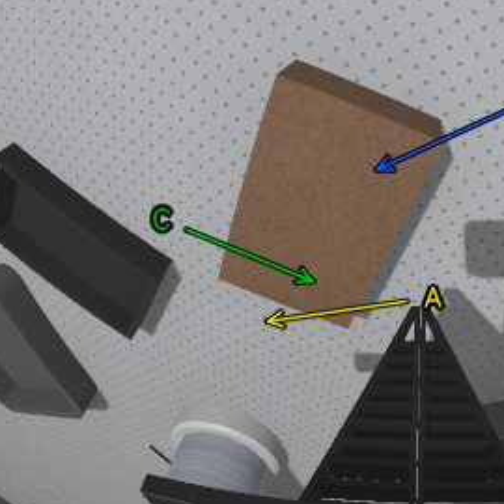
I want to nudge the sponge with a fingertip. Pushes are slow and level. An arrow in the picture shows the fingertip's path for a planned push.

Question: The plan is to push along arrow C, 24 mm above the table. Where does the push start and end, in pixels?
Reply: From [186, 229] to [312, 281]

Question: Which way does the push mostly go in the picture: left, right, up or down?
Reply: right

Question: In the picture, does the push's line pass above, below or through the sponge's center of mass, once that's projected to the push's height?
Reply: Below it

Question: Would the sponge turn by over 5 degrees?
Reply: Yes
